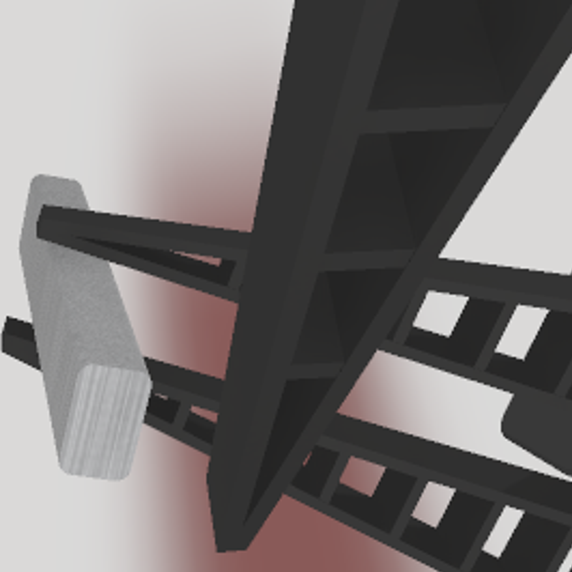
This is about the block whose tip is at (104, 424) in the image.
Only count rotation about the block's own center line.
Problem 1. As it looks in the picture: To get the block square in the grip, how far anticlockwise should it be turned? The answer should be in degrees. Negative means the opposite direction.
-7
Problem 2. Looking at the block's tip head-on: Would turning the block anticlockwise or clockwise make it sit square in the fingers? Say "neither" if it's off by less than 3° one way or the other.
clockwise
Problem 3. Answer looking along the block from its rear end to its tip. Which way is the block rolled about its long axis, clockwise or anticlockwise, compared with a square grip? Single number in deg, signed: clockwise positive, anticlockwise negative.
7
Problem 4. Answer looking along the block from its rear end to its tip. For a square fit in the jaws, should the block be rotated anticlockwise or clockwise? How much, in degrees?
anticlockwise, 7°
